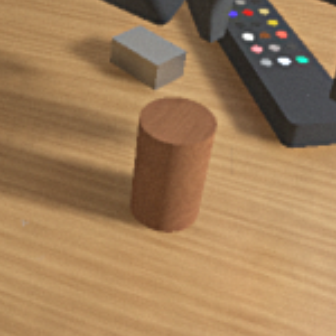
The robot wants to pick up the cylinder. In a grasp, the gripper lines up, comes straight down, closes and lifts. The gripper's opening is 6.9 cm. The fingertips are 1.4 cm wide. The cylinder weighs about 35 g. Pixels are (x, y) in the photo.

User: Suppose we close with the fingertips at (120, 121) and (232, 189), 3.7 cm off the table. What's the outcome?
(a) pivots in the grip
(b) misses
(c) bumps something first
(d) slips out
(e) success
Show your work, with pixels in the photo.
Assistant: Way in: clear.
The fingers overlap it by 2.1 cm from their tips.
Width at the pads: 3.5 cm
Once gripped, the pads press on it head-on.
Weight: about 35 g
Center of mass: (170, 166), 0.1 cm horizontally from the middle of where it's gripped
The pads can hold that.
Answer: e
